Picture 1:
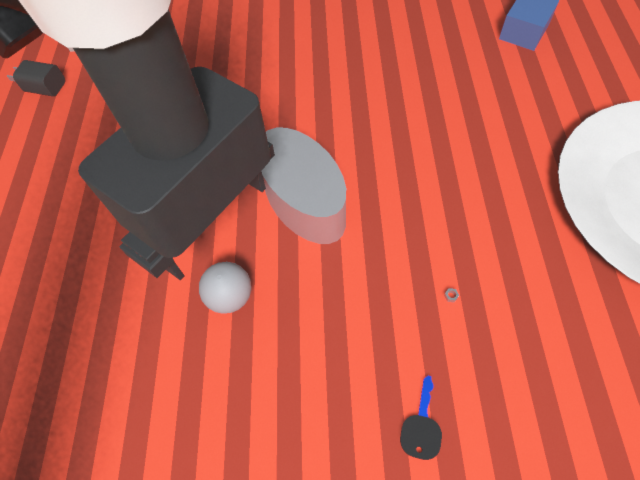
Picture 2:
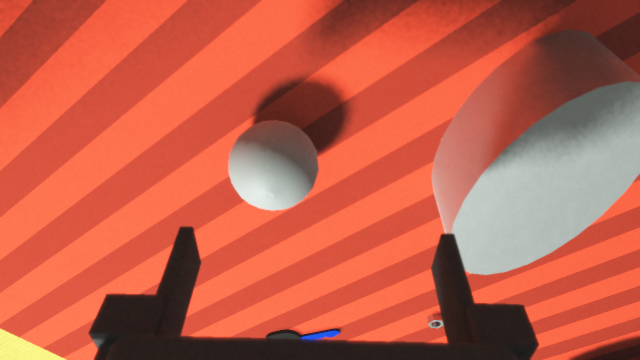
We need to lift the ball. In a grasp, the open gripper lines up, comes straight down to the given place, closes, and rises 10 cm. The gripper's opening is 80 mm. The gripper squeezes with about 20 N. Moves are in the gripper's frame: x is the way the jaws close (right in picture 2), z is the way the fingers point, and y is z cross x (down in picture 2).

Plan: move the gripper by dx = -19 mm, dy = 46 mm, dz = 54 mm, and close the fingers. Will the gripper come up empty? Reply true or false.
true
